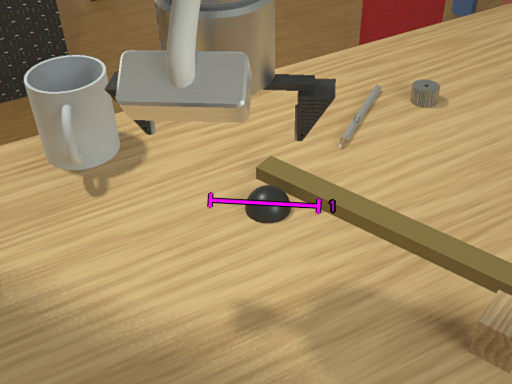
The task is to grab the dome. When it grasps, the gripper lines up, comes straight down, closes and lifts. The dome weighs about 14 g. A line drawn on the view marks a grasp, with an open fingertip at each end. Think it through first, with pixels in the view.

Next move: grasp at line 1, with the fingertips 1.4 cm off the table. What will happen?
Open fingertips: [210, 200] and [318, 206]
Way in: clear.
The fingers overlap it by 0.8 cm from their tips.
They meet a corner or a slope.
That's too steep for friction to hold.
Answer: It slips out of the fingers as they lift.
